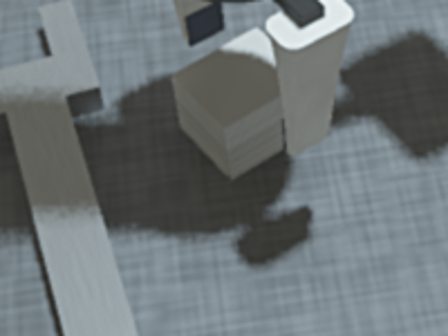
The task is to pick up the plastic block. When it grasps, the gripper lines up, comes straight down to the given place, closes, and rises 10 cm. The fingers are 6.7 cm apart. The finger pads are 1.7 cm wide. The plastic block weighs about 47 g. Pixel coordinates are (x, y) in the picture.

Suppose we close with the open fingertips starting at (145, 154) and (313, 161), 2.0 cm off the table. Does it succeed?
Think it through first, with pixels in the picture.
Way in: clear.
The fingers overlap it by 1.2 cm from their tips.
They meet a corner or a slope.
That's too steep for friction to hold.
Answer: No.
